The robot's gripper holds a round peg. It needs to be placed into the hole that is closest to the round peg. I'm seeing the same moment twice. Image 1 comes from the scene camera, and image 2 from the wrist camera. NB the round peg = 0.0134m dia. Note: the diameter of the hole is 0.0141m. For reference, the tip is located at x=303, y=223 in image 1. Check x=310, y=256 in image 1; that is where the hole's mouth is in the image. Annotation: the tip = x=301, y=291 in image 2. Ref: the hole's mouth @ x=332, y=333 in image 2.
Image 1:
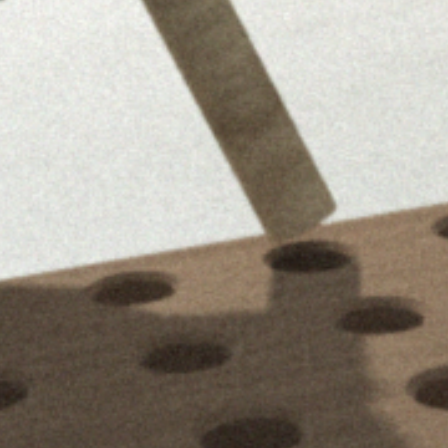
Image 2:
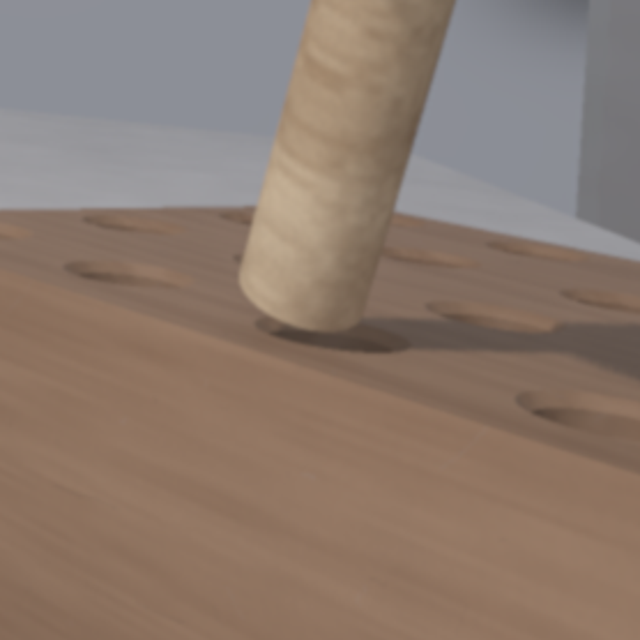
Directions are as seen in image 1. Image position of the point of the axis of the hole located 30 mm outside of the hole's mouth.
x=299, y=86

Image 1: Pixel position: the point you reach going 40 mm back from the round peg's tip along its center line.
x=195, y=18

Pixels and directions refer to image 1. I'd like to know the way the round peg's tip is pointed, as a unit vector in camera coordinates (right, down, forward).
[0.45, 0.85, 0.25]

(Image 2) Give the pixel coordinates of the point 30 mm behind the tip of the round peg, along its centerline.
x=372, y=36

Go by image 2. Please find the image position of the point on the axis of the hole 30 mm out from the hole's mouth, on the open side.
x=354, y=53

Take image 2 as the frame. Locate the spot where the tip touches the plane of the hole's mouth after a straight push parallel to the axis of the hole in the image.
x=297, y=334

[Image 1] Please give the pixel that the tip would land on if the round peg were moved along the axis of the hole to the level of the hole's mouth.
x=304, y=247

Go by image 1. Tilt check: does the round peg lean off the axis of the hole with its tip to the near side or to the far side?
Near side

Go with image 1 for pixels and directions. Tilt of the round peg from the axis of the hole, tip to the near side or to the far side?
Near side

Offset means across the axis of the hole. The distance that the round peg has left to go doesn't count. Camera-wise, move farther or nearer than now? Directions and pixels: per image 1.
Nearer

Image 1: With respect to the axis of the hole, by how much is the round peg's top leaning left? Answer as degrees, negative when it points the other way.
23.3

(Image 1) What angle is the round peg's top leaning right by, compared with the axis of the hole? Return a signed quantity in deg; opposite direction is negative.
-23.3
